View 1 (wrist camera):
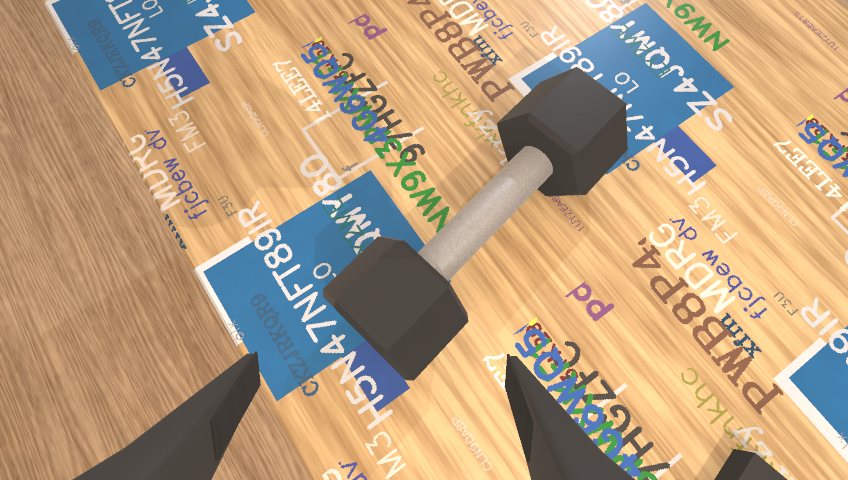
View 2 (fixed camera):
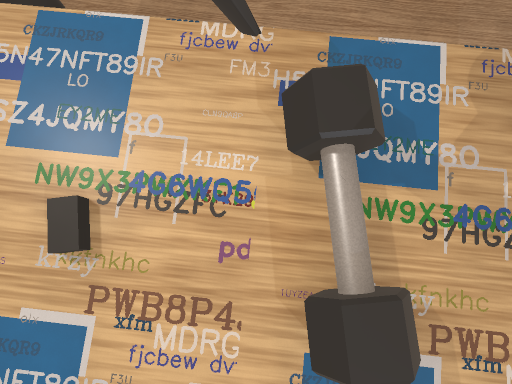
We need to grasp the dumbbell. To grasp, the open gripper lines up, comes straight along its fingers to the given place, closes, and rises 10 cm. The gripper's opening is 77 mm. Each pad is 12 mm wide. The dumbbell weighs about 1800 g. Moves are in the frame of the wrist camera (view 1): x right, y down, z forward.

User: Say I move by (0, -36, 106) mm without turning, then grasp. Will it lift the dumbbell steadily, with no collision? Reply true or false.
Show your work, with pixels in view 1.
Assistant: Open fingertips: (327, 246) and (470, 248)
Their height above the table: 49 mm
Way in: clear.
The fingers overlap it by 20 mm from their tips.
They meet a corner or a slope.
That's too steep for friction to hold.
Answer: false
